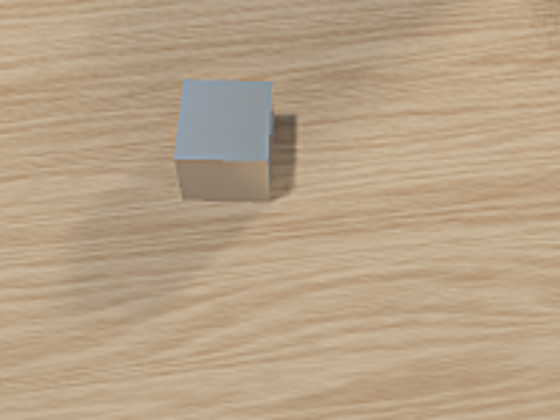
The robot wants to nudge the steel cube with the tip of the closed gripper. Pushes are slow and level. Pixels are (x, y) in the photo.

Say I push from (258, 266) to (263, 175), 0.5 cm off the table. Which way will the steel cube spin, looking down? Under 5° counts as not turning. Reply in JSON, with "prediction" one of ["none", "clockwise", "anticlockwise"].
{"prediction": "anticlockwise"}

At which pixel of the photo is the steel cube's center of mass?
(227, 141)
